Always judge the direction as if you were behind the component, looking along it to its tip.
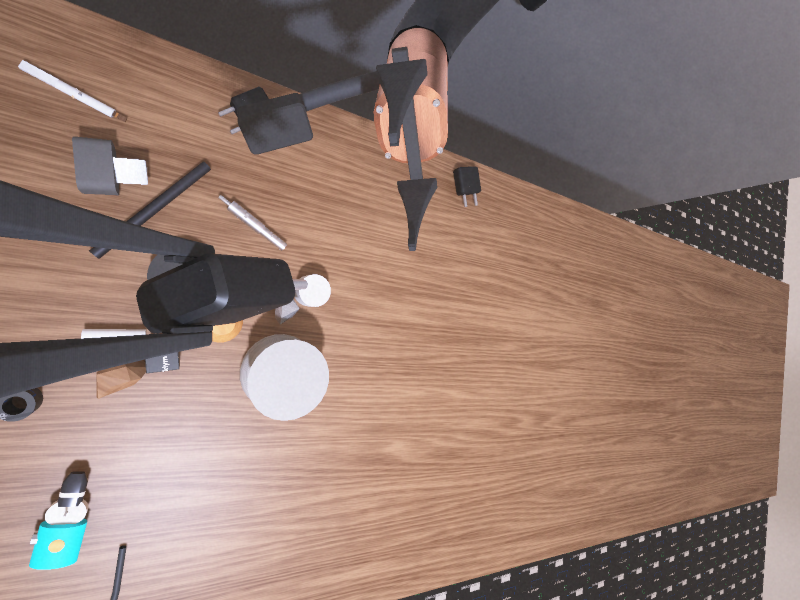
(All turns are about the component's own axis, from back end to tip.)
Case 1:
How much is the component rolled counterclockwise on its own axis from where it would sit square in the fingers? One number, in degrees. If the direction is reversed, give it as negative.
+18

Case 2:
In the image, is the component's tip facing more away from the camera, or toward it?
away
